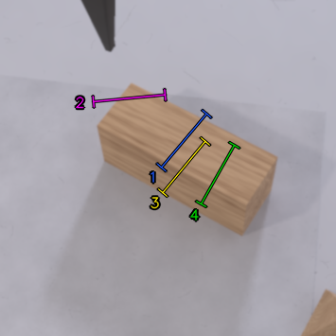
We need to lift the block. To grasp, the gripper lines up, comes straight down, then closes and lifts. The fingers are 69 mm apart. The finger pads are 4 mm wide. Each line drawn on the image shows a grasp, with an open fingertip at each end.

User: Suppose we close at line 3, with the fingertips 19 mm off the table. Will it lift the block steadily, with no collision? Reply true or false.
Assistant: true
